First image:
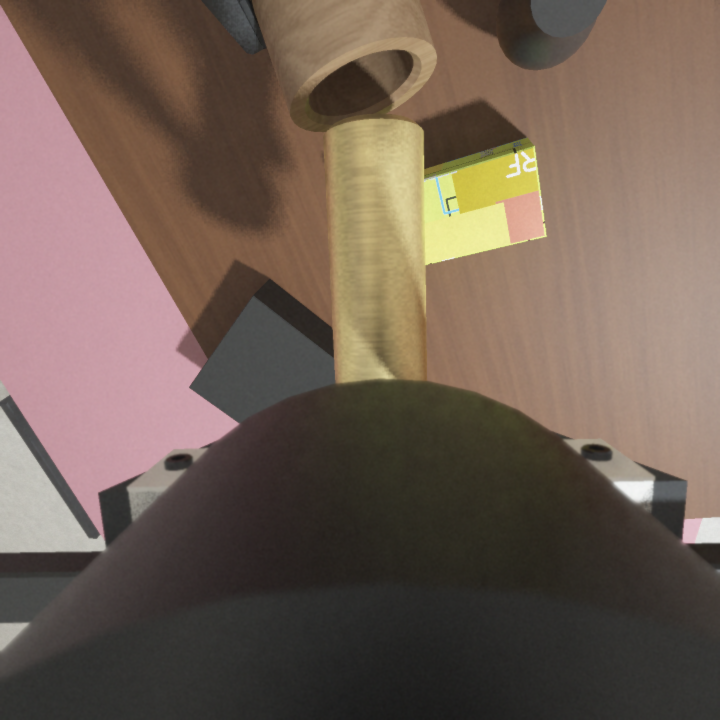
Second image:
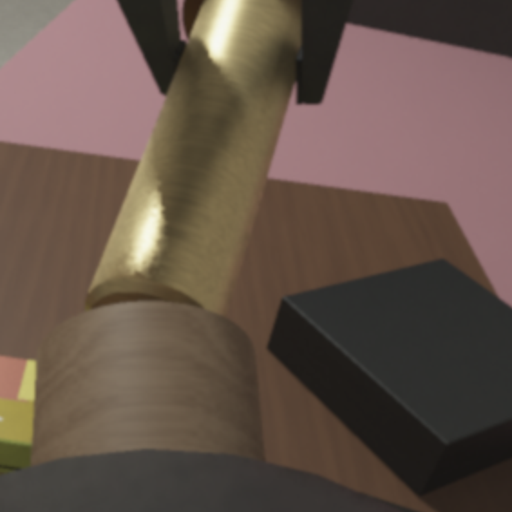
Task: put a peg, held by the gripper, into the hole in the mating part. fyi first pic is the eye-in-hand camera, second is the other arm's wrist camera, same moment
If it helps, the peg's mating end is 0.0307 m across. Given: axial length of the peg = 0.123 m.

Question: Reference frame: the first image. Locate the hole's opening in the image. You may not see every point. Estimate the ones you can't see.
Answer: (363, 91)

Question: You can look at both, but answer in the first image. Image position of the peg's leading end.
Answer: (372, 129)

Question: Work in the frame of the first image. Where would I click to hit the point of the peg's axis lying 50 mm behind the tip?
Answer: (378, 294)

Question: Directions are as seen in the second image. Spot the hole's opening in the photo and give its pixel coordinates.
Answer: (145, 363)

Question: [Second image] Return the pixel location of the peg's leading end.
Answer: (148, 330)

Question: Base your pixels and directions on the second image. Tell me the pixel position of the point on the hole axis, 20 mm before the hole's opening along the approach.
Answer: (143, 285)

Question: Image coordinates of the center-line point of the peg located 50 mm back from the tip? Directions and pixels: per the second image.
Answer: (204, 167)

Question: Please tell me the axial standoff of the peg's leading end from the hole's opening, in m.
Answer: 0.0101 m

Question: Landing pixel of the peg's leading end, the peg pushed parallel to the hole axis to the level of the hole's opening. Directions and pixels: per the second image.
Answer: (149, 371)

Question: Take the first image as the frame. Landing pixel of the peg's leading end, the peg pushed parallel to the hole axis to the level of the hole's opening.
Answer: (362, 96)

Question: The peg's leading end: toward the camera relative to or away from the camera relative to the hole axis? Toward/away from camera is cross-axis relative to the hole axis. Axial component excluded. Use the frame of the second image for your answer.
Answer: Away

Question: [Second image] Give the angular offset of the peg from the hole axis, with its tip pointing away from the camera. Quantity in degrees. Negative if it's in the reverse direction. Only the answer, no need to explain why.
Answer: -1

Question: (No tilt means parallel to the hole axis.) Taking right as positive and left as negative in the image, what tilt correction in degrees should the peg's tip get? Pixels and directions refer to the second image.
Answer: 17°

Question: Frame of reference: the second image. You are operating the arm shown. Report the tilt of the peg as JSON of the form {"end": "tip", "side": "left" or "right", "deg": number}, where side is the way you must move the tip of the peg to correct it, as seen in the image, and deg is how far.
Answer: {"end": "tip", "side": "right", "deg": 17}

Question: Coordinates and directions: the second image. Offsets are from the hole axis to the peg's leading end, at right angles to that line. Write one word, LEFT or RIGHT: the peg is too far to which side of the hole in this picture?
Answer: RIGHT

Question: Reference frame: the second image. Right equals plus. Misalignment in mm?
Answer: 0.9 mm

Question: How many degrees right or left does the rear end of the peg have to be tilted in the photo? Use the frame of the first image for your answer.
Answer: 17° right.

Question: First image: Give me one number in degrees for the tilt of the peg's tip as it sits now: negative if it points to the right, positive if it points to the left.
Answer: -17°
